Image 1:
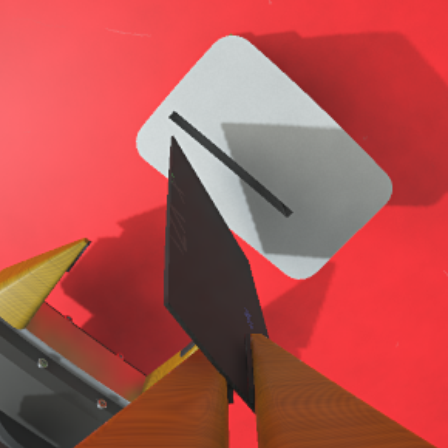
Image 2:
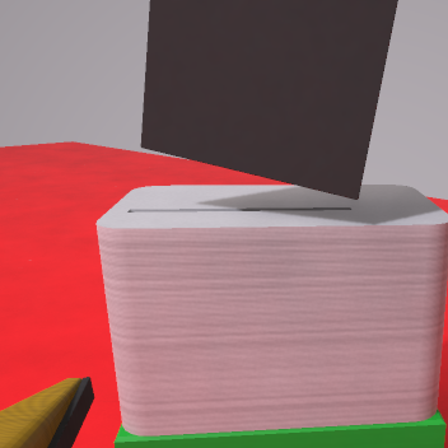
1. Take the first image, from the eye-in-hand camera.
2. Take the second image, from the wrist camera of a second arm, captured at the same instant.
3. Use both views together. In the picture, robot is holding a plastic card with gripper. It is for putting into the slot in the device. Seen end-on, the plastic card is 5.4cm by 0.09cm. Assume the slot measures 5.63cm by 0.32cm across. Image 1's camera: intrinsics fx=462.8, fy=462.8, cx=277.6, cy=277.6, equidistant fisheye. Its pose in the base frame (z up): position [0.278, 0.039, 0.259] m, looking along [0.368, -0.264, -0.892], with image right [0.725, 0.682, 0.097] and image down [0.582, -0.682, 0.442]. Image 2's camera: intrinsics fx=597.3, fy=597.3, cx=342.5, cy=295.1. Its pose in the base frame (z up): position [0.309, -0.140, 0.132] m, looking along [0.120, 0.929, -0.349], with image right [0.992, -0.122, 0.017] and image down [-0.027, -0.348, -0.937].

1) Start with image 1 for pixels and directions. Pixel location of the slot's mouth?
(232, 165)

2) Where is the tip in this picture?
(212, 202)

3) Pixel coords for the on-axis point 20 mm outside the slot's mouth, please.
(232, 179)

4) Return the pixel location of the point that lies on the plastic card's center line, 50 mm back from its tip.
(226, 289)

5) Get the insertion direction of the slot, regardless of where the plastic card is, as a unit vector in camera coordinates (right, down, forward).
[-0.10, -0.44, 0.89]

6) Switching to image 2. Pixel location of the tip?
(246, 173)

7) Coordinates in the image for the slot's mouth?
(242, 209)

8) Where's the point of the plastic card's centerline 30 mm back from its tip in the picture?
(264, 34)

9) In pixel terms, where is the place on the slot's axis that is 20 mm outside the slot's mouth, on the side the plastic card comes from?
(238, 129)

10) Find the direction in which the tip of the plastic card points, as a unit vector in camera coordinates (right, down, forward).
[-0.19, 0.91, 0.36]

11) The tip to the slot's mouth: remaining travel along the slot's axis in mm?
11.3 mm

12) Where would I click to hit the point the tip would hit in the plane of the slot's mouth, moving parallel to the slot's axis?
(248, 220)

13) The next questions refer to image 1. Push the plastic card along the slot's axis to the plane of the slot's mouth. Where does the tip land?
(213, 193)

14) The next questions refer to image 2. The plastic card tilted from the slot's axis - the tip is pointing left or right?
left

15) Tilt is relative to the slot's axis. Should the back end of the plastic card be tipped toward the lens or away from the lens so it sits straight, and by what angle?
Away from the lens, 3°

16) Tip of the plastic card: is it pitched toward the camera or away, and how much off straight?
Away, 3°

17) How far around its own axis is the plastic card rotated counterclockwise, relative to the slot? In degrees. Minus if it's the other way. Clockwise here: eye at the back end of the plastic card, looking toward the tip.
-21

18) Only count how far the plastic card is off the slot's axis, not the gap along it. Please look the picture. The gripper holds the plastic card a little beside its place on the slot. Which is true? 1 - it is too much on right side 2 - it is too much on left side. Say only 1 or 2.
1

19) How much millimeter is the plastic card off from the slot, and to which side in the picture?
1.3 mm to the right

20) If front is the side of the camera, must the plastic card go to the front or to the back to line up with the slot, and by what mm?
To the back, 12.3 mm.

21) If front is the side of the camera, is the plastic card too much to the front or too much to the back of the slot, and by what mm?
Too much to the front, 12.3 mm.

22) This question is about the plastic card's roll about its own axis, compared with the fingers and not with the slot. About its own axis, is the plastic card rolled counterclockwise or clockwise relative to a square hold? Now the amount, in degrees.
counterclockwise, 26°

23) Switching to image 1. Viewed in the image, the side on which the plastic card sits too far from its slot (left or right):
Left

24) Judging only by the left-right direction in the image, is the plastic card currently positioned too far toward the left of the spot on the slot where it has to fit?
Yes
